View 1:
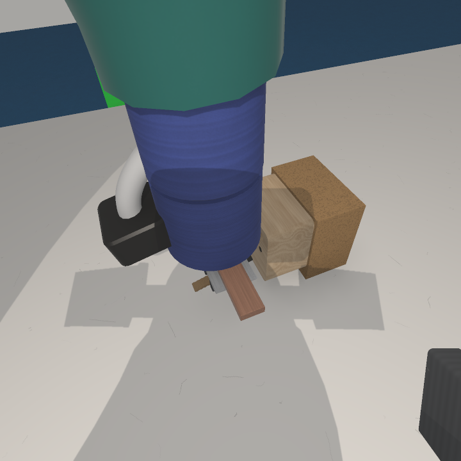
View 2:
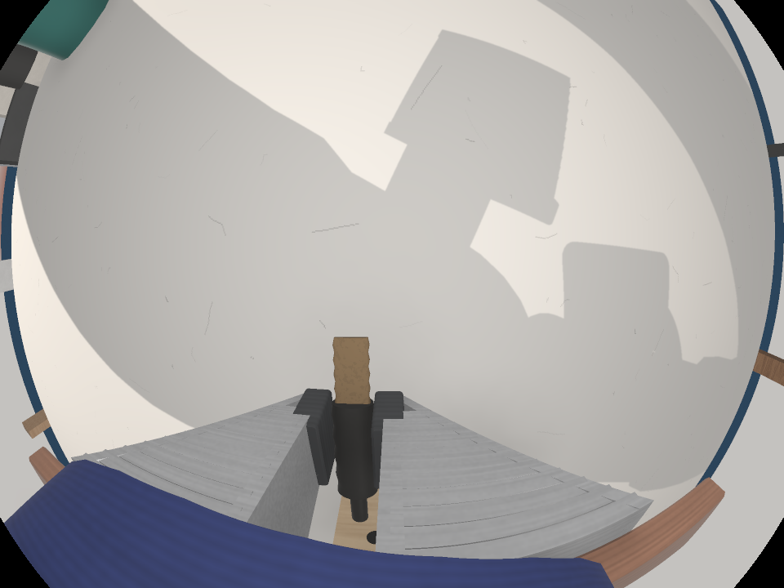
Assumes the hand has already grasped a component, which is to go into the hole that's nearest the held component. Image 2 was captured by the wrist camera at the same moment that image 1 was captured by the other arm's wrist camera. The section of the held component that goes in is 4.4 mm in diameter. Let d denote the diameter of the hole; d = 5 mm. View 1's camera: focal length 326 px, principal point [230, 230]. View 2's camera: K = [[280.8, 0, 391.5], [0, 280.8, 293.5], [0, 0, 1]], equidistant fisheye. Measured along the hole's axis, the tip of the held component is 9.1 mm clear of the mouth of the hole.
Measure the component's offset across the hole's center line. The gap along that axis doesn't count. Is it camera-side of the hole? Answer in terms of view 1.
Yes.

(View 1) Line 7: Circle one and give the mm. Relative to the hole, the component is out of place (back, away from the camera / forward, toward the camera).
Forward, toward the camera, 1.1 mm

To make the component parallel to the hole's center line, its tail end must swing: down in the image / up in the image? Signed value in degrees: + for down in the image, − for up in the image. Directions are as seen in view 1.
-8

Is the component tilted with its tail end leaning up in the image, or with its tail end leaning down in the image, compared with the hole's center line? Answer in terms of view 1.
Down

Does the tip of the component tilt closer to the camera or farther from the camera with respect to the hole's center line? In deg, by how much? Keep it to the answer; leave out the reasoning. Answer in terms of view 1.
Closer, 10°

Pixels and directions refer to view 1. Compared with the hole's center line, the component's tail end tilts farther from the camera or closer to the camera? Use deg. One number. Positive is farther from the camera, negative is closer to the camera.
10
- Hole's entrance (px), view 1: [260, 249]
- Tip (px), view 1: [251, 257]
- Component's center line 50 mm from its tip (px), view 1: [194, 287]
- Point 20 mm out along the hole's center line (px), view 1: [236, 257]
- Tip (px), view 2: [360, 517]
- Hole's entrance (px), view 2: [375, 537]
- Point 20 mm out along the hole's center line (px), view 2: [372, 499]
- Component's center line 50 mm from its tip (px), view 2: [350, 339]
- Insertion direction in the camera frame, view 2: [0.00, 0.98, 0.18]
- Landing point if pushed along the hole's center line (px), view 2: [362, 533]
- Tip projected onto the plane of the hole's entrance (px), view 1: [262, 253]

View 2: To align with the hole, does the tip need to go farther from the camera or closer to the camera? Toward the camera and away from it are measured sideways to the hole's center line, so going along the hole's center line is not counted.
Closer
